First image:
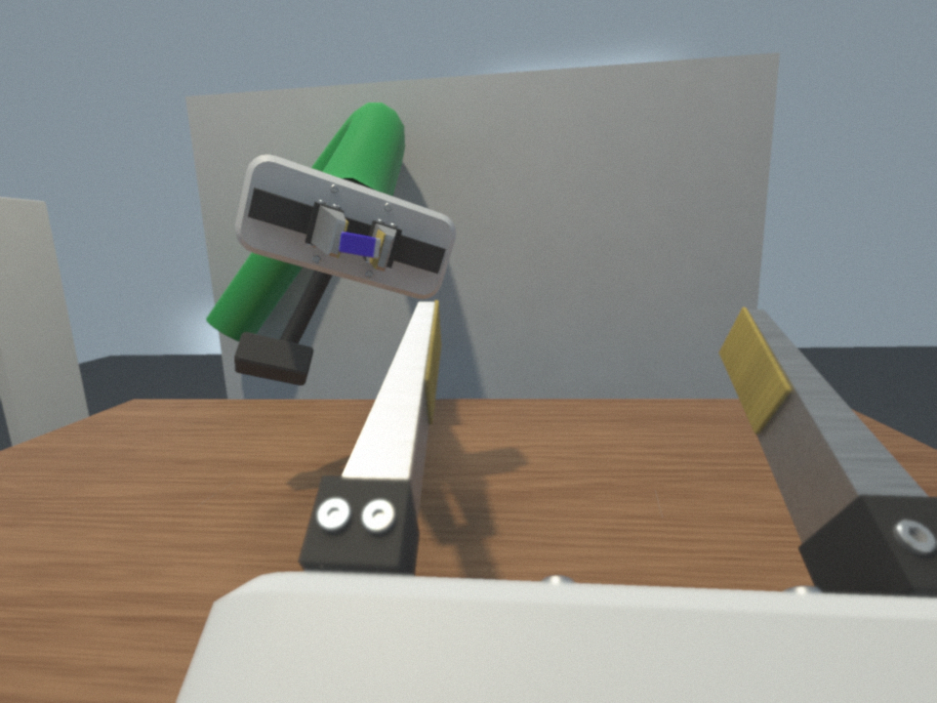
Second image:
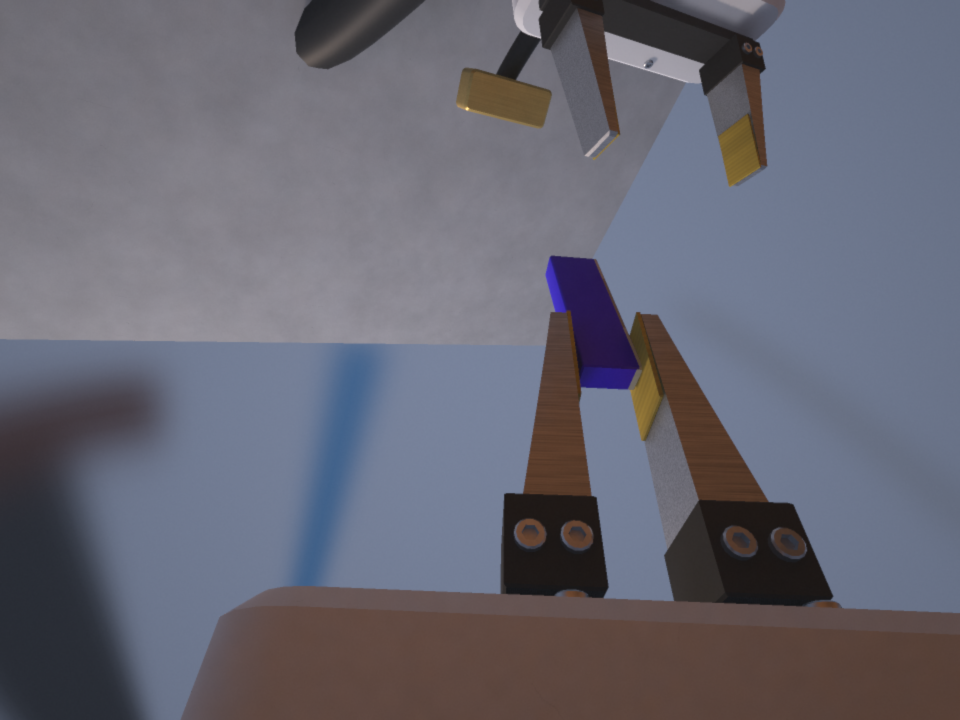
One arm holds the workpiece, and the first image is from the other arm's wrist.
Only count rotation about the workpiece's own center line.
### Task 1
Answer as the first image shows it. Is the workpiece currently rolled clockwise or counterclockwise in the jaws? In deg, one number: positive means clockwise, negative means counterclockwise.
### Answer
-6.9

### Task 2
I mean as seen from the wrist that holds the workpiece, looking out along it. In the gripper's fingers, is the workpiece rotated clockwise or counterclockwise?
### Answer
Clockwise

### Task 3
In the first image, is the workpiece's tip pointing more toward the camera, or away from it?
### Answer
Toward
